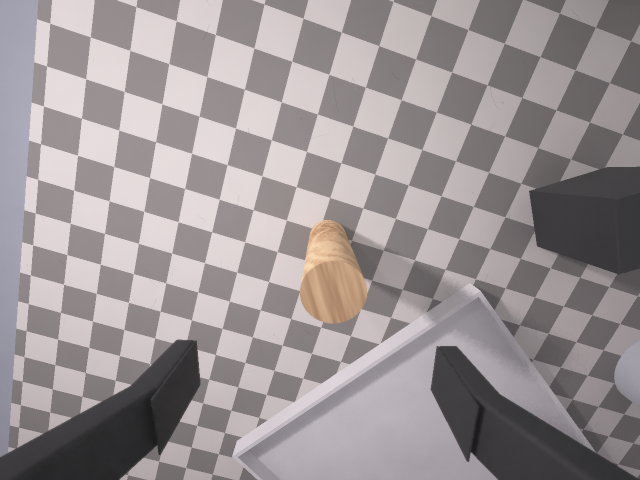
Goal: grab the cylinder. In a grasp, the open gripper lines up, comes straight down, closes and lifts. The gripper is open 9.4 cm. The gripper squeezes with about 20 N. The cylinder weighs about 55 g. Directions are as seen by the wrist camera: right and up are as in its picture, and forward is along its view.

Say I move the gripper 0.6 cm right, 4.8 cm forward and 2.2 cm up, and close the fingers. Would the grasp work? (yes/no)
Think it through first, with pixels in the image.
Open fingertips: (245, 286) and (410, 290)
Their height above the table: 8.9 cm
Way in: clear.
The fingers overlap it by 2.5 cm from their tips.
Width at the pads: 3.1 cm
Once gripped, the pads press on it head-on.
Weight: about 55 g
Center of mass: (329, 257), 0.9 cm horizontally from the middle of where it's gripped
The pads can hold that.
Answer: yes

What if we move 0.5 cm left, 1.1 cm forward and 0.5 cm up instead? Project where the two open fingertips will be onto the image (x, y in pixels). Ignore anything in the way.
(198, 340) and (412, 345)

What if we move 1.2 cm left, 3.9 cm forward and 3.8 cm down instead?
(208, 400) and (382, 404)

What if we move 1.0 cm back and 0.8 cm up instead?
(187, 352) and (443, 358)

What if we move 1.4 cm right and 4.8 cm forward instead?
(259, 326) and (424, 330)
